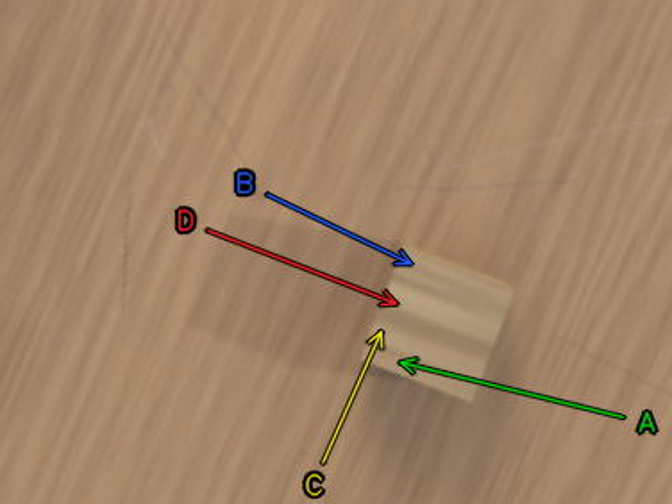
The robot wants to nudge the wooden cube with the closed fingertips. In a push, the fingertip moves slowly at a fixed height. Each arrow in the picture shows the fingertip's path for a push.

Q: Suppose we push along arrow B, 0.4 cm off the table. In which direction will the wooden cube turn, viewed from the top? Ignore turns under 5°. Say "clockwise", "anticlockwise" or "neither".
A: clockwise

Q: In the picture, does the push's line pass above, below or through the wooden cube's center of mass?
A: Above it

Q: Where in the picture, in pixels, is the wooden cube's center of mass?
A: (436, 319)

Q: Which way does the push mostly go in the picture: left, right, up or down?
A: right
